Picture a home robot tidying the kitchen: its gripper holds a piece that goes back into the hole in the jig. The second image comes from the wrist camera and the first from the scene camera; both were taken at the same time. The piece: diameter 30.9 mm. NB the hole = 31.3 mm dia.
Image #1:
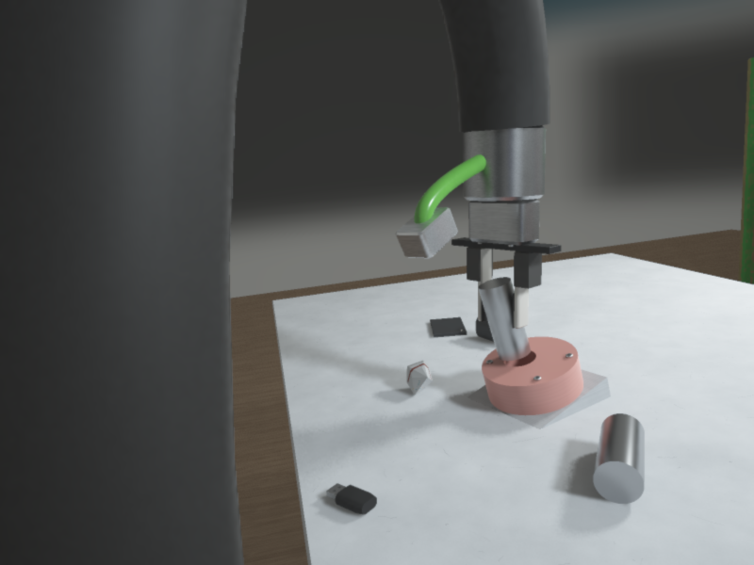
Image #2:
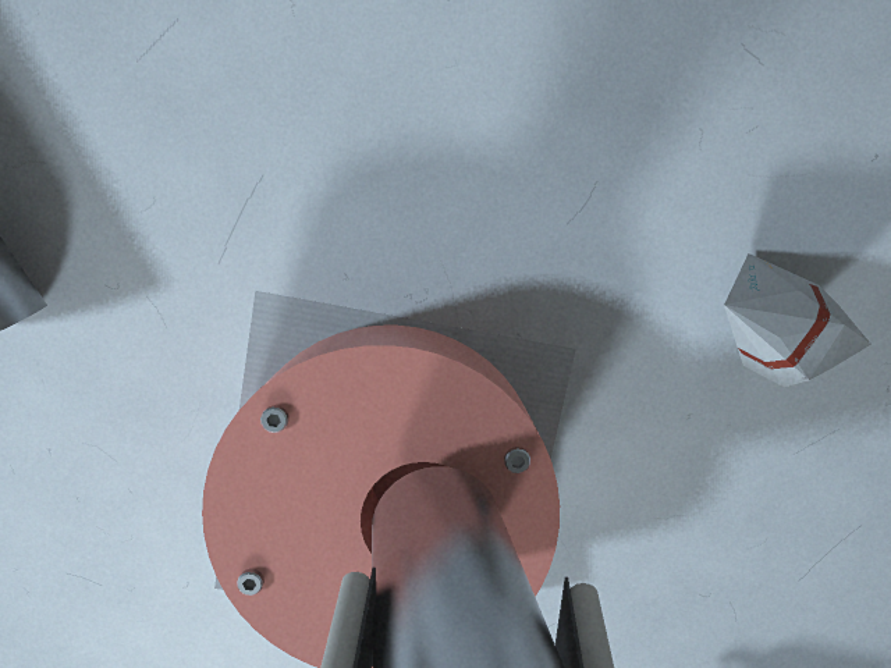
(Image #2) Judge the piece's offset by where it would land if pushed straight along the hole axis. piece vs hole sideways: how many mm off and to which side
3.2 mm, right

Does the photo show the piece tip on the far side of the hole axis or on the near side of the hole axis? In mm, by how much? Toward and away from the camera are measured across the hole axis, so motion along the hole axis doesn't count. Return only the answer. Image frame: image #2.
1.5 mm to the near side

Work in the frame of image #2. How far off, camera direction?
1.5 mm too close to the camera.

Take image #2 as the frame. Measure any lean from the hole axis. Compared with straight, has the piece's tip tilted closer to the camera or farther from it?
Closer to the camera.

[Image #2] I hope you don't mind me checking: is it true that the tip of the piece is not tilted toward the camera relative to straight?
No

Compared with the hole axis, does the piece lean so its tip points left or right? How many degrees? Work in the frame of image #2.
5° left

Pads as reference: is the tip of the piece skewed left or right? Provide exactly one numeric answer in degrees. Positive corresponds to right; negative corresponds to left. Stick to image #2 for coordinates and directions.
-9
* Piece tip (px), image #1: (514, 353)
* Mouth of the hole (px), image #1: (519, 358)
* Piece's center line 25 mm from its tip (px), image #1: (507, 329)
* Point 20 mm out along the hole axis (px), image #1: (515, 339)
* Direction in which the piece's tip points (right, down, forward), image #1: [0.31, 0.92, 0.22]
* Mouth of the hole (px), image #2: (423, 521)
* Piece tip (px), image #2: (436, 526)
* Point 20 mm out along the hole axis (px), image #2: (422, 564)
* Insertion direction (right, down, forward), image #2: [-0.03, -0.17, 0.98]
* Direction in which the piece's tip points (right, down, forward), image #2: [-0.12, -0.22, 0.97]
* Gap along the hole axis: 5.4 mm
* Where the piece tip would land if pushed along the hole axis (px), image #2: (436, 515)
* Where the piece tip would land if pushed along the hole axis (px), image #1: (515, 358)
